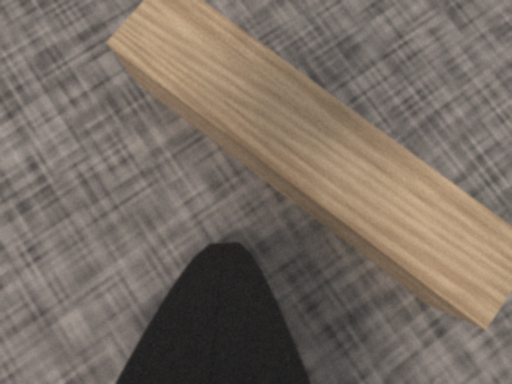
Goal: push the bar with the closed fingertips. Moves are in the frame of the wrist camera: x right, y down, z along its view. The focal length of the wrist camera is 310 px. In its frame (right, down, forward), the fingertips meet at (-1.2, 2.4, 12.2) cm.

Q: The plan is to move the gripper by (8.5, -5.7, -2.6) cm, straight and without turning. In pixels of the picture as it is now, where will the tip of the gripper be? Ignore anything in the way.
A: (492, 86)

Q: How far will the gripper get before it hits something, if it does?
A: About 3.1 cm

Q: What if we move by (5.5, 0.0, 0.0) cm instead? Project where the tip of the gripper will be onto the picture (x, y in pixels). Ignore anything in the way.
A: (365, 253)
